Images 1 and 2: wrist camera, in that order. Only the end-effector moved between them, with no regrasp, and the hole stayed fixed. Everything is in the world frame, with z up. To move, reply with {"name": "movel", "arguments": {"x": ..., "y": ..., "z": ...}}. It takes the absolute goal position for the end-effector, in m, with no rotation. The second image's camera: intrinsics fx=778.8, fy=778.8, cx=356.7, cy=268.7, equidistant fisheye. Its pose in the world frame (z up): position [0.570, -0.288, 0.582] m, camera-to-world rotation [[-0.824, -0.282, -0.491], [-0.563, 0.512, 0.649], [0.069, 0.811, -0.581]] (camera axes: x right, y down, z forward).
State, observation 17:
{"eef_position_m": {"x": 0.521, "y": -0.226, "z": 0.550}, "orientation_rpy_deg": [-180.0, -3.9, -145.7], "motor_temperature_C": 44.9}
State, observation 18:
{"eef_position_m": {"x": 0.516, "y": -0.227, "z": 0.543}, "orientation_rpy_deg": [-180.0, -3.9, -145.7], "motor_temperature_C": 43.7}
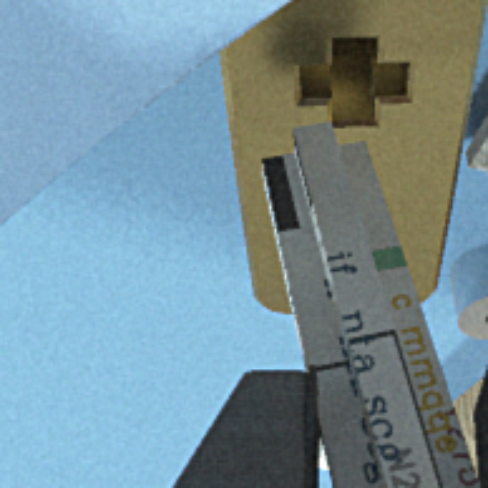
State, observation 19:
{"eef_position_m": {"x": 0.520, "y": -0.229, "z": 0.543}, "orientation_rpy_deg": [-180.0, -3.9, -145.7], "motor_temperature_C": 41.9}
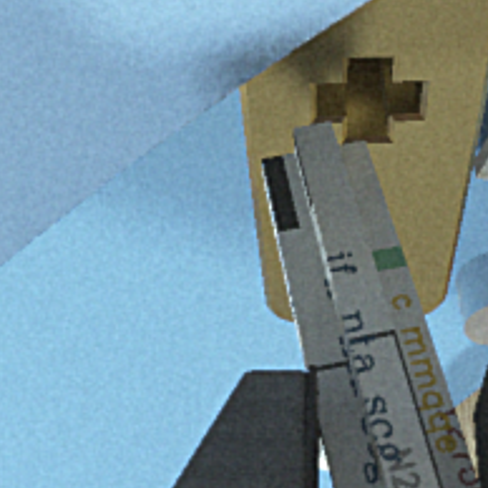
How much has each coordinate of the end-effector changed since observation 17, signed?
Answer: {"x": -0.001, "y": -0.003, "z": -0.007}
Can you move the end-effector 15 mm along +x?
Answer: {"name": "movel", "arguments": {"x": 0.535, "y": -0.229, "z": 0.543}}
